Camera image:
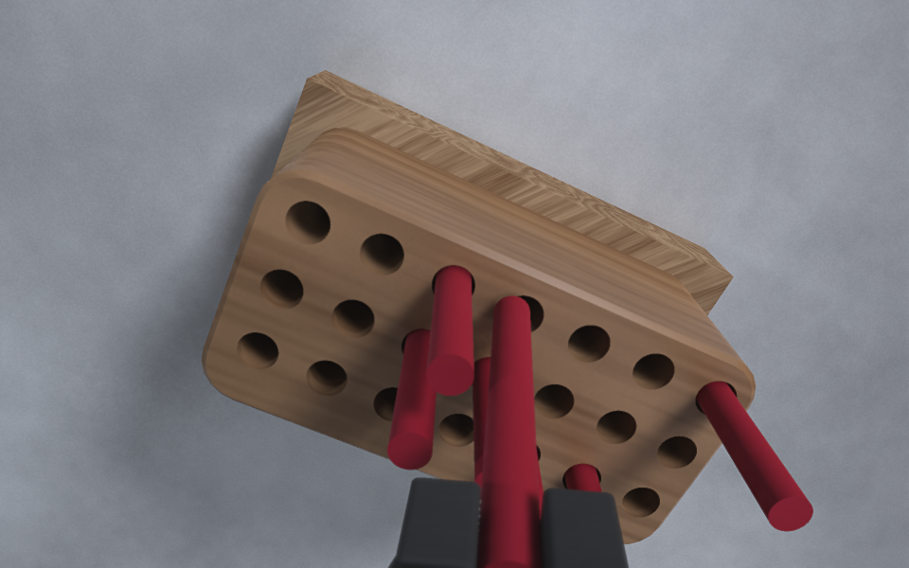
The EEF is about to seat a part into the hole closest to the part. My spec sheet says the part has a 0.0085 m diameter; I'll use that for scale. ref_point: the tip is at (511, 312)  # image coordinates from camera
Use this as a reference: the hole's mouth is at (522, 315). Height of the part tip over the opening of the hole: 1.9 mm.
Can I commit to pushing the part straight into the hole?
No. Swing the part's rear end 4 degrees right, pivoting on its tip. Shift the part 2 mm right and 2 mm to the far side. Then slide it straight in.

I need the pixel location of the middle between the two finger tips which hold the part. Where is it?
(510, 506)

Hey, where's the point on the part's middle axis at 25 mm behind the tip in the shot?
(511, 364)

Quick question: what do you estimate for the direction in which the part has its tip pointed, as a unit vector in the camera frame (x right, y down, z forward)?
[0.09, -0.39, 0.92]

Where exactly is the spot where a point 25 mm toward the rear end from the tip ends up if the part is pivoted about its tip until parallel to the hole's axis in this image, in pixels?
(520, 364)

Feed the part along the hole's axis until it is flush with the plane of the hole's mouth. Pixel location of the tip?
(511, 308)
